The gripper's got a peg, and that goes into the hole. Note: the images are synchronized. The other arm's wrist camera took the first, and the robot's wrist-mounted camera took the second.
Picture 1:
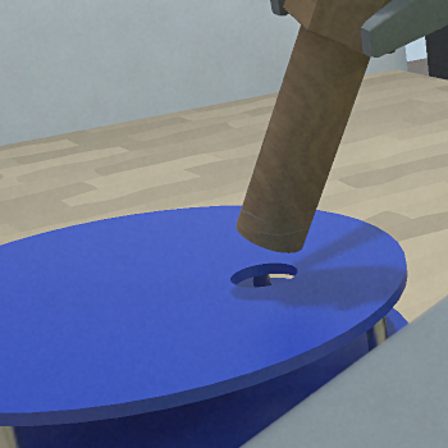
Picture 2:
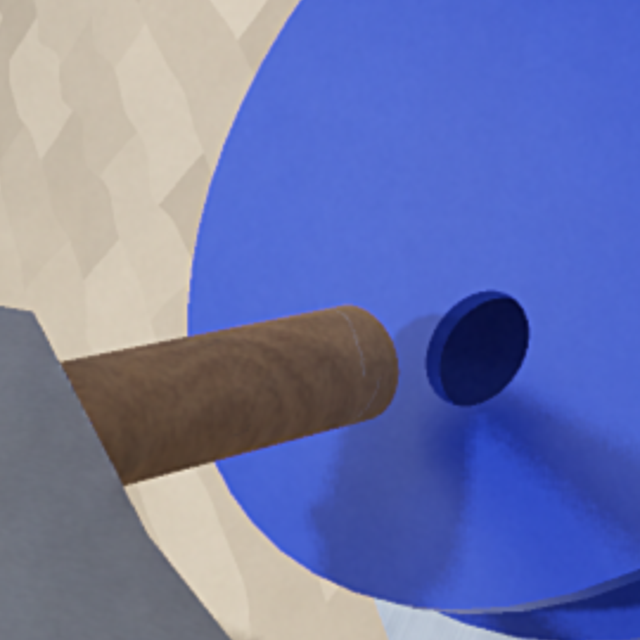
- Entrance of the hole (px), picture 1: (264, 274)
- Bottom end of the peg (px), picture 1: (269, 235)
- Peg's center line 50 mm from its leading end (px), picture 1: (338, 33)
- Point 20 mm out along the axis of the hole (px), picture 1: (249, 196)
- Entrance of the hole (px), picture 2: (475, 348)
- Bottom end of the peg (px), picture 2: (352, 363)
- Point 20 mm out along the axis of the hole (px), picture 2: (370, 300)
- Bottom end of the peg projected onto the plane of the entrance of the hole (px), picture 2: (417, 390)
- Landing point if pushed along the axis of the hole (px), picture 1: (279, 286)
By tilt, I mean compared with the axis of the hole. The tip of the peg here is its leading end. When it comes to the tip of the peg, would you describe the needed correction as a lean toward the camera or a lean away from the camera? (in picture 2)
Toward
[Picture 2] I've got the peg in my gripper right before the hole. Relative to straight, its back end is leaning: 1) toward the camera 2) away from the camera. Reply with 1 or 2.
1
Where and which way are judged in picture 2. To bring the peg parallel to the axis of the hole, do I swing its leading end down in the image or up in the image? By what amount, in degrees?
Down, 25°
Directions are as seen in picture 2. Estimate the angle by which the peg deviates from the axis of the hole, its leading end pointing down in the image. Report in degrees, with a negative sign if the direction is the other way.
-25
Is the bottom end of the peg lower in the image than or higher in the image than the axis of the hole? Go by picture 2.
Lower
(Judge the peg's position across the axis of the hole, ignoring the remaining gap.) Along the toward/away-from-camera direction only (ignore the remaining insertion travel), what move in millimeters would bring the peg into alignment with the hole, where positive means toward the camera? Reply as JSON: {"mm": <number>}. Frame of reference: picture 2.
{"mm": 5.8}
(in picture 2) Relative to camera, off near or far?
Far
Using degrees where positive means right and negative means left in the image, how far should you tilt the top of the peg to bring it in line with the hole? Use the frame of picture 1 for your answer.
-25°
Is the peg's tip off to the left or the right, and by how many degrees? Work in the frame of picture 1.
The left, 25°
